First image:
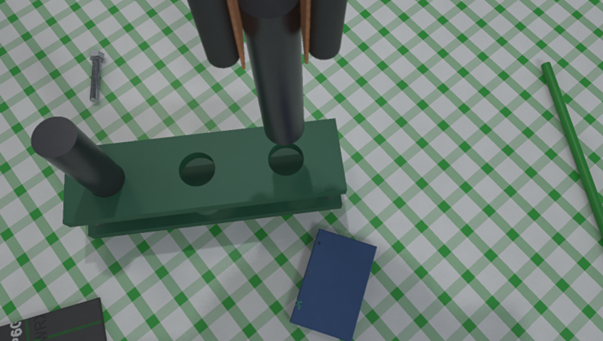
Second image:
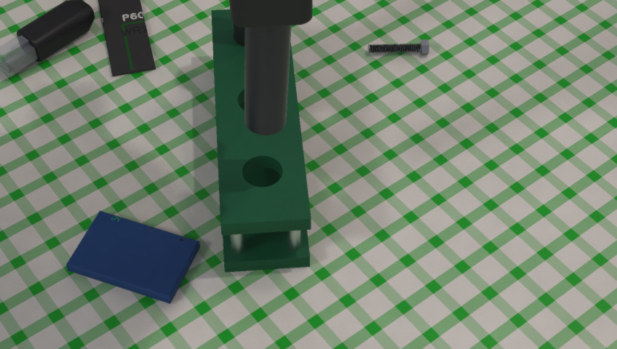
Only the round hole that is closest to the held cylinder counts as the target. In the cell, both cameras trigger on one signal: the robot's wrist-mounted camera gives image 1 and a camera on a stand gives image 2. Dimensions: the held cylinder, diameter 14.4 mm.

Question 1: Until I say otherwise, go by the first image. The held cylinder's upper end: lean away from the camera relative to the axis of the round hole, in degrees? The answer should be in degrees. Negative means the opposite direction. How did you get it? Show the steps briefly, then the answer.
Bottom at [284, 126]
50 mm back along its center line: [273, 38]
If it were straight, that would be at [277, 45]
The difference has a component of 6.7 px away from the camera
At about 3.32 px/mm, that's 6.7 / 3.32 = 2.0 mm
Its upper end leans asin(2.0 / 50) = 2° that way, so its bottom points towards the camera
So: +2

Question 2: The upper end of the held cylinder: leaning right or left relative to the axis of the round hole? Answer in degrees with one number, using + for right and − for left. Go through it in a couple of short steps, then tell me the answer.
Bottom at [284, 126]
50 mm back along its center line: [273, 38]
If it were straight, that would be at [277, 45]
The difference has a component of 3.8 px left
At about 3.9 px/mm, that's 3.8 / 3.9 = 1.0 mm
Its upper end leans asin(1.0 / 50) = 1° that way, so its bottom points right
So: -1

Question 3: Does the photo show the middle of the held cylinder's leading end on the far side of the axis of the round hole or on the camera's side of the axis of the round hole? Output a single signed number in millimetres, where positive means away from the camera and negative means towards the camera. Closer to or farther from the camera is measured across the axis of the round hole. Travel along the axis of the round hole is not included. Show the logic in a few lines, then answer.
The first image: bottom at [284, 126], round hole at [285, 158]
The second image: bottom at [265, 120], round hole at [262, 171]
Let g be the gap along the axis, d the offset away from the first image's camera, and s the offset to the right in the first image
s ≈ 0.3 mm
In the first image it looks 11.4 mm out along the axis: 0.36 g + 0.93 d = 11.4
In the second image it looks 17.5 mm out along the axis: 0.64 g - 0.77 s = 17.5
Solving: g = 27.7 mm, d = 1.5 mm
So: +1.5
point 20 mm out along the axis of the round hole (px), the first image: [284, 139]
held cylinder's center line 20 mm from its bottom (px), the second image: [266, 77]
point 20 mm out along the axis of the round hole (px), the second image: [261, 134]
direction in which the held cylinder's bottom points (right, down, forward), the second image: [-0.05, 0.65, 0.76]
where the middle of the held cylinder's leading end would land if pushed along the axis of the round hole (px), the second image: [266, 171]
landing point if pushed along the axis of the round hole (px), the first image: [286, 155]
